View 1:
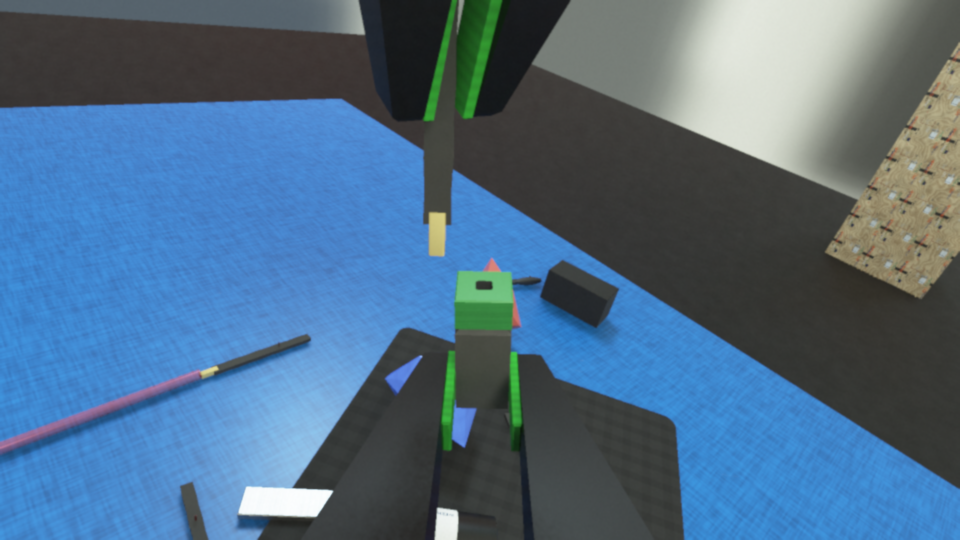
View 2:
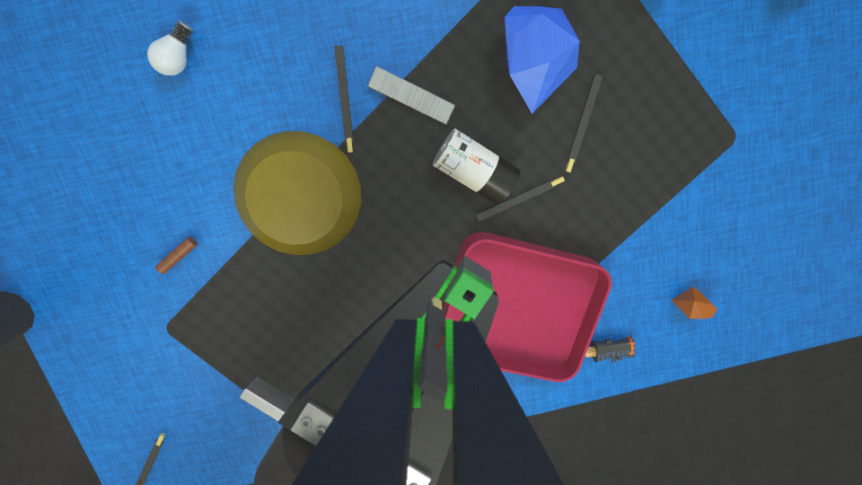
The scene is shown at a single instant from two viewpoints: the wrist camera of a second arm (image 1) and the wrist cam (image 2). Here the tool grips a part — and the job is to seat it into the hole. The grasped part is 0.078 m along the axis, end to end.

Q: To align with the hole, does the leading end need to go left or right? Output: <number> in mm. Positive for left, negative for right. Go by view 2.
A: -13.2
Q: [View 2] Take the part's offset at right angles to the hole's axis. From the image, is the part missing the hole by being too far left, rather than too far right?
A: Yes
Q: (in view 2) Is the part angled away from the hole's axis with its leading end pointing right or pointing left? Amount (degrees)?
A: 3.5° left
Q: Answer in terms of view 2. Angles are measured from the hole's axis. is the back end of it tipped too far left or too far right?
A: right
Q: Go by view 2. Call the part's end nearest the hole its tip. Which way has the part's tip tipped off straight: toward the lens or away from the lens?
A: Away from the lens, by 1.8°.
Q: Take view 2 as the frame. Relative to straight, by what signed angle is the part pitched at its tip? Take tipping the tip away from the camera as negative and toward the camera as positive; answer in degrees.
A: -1.8°
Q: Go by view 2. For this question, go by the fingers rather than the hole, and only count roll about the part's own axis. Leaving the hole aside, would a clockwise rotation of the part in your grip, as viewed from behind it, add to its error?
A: Yes
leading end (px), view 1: [436, 252]
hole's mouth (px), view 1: [484, 285]
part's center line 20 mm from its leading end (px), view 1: [438, 172]
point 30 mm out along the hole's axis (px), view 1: [486, 177]
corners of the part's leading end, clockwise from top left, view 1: [429, 249], [445, 249], [444, 256], [428, 255]
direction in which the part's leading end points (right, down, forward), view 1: [-0.06, 0.88, 0.47]
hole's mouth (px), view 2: [469, 296]
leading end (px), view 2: [435, 302]
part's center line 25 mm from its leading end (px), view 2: [434, 321]
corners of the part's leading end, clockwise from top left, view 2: [433, 296], [442, 301], [437, 309], [428, 304]
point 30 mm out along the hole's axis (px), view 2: [468, 318]
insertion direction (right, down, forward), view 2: [0.08, -0.16, 0.98]
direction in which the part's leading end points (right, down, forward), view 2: [0.02, -0.14, 0.99]
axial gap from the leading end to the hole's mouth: 13.1 mm
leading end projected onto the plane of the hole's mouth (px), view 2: [437, 293]
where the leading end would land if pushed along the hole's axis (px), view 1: [438, 298]
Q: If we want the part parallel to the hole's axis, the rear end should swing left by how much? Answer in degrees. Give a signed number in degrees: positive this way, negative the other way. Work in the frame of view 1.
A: 2.6
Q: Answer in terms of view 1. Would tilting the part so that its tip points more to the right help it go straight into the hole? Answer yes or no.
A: yes
